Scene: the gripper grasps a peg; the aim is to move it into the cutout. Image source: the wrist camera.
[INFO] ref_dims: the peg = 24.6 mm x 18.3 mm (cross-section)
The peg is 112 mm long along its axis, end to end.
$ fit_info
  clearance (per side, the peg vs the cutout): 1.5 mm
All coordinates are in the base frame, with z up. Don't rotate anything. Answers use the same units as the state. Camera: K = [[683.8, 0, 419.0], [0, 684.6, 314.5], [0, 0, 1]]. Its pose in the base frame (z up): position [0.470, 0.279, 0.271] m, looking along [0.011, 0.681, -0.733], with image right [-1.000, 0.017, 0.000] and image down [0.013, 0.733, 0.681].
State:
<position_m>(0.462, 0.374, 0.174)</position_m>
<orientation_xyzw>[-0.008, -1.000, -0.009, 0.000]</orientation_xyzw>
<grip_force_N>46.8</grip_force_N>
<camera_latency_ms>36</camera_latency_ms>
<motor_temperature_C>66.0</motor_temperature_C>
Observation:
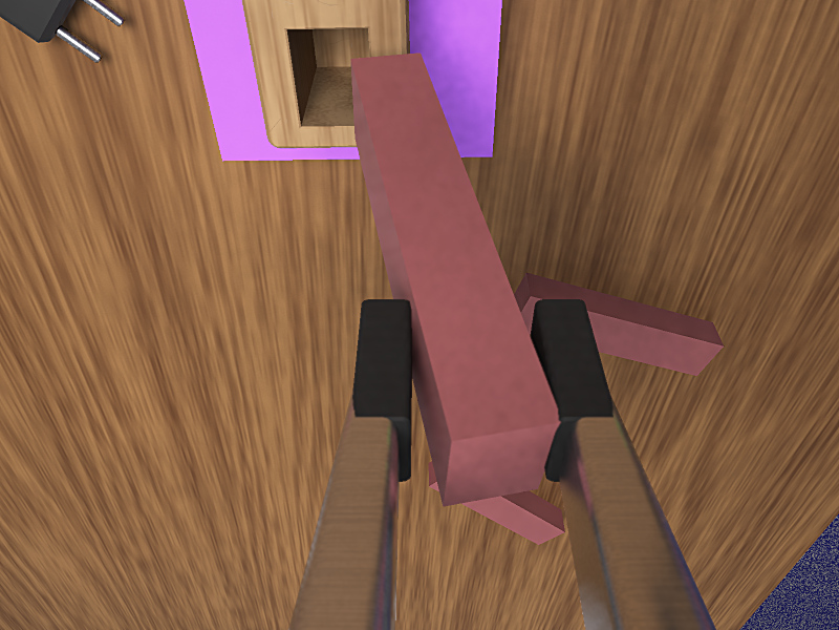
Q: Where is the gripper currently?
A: (0.462, 0.374, 0.174)

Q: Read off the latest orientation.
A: [-0.008, -1.000, -0.009, 0.000]

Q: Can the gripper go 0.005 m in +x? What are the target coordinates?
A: (0.467, 0.374, 0.174)

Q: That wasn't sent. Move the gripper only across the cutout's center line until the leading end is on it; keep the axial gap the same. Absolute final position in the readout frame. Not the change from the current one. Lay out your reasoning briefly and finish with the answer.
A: Now at (0.462, 0.374, 0.174)
Move by (0.015, -0.003, 0.000)
x: 0.462 + 0.015 = 0.477
y: 0.374 - 0.003 = 0.371
z: 0.174 + 0.000 = 0.174
Answer: (0.477, 0.371, 0.174)
